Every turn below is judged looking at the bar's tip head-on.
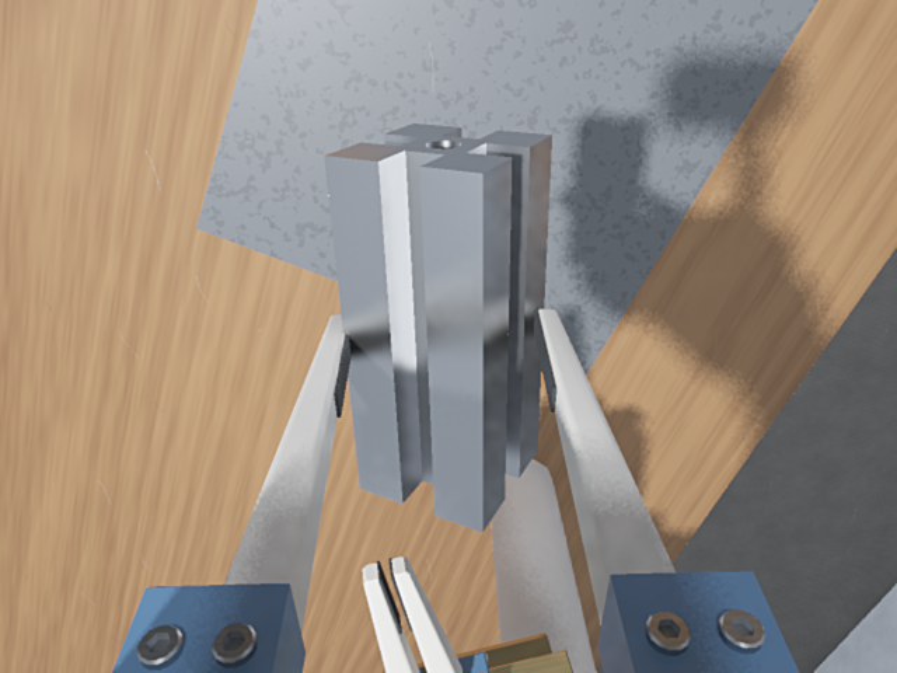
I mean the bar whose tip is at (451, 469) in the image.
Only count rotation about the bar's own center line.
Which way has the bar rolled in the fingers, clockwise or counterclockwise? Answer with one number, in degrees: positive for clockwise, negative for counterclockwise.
-29
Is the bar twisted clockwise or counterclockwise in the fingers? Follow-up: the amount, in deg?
Counterclockwise, 29°
